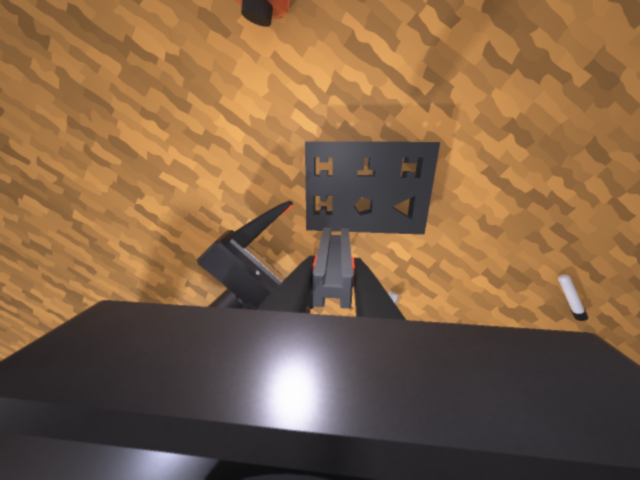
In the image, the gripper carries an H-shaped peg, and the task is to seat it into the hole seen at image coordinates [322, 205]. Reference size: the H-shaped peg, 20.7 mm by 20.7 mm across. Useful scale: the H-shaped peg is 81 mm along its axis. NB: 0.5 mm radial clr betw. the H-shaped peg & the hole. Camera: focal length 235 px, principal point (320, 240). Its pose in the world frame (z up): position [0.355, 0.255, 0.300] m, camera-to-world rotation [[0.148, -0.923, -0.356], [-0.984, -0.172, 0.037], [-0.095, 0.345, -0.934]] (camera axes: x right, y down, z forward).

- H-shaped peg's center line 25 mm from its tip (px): (335, 250)
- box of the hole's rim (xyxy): [313, 195, 332, 214]
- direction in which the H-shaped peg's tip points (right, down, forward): [0.08, -0.34, 0.93]
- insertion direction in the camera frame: [0.10, -0.34, 0.93]

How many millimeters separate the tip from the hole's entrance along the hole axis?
Unclear from nearly end-on: about 56 to 85 mm. A look from the side would help.
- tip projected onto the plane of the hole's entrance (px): (337, 216)
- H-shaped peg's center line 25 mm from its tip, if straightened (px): (334, 250)

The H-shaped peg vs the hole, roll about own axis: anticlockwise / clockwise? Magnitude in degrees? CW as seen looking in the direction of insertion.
0°

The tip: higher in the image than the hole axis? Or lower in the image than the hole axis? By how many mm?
12 mm lower

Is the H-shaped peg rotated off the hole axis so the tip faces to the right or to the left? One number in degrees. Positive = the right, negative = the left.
-1

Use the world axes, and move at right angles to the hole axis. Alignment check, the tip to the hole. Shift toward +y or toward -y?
+y

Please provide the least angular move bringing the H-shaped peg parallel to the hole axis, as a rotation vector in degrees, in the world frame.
[-1, 0, 0]

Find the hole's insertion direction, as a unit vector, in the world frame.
[0.00, 0.00, -1.00]

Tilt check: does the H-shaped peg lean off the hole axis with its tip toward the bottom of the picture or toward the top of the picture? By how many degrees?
0°

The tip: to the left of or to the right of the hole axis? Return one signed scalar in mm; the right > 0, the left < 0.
18

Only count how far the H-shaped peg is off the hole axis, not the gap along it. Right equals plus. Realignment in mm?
-18 mm
